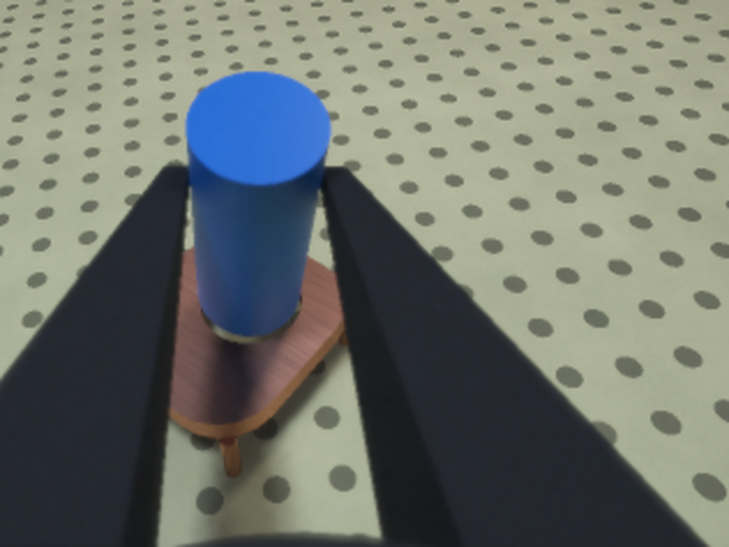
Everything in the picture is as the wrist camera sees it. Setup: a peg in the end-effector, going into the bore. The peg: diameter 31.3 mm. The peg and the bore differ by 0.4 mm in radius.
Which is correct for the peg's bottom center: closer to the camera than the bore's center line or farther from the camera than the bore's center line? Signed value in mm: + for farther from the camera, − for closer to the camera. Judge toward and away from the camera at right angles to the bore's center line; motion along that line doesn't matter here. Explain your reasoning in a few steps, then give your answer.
Bottom at (248, 287), bore at (250, 300)
Gap along the axis ≈ 8.7 mm
Pushed straight in, it lands at (250, 305)
Its miss has a component of 5.2 px closer to the camera
Scale that way ≈ 2.51 px/mm
Offset = 5.2 / 2.51 = 2.1 mm
Answer: -2.1

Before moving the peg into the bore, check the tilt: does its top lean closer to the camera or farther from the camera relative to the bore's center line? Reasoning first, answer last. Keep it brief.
Bottom at (248, 287)
50 mm back along its center line: (253, 197)
If it were straight, that would be at (234, 160)
The difference has a component of 33.3 px closer to the camera
At about 2.54 px/mm, that's 33.3 / 2.54 = 13.1 mm
Its top leans asin(13.1 / 50) = 15° that way, so its bottom points farther from the camera
Answer: Closer

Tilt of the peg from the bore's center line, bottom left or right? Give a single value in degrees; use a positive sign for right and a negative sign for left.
-4

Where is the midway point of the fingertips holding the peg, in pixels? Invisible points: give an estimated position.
(254, 172)

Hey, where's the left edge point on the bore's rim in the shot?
(200, 306)

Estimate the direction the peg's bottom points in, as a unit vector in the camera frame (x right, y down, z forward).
[0.00, 0.60, 0.80]

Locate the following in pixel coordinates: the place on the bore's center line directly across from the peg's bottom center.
(248, 282)
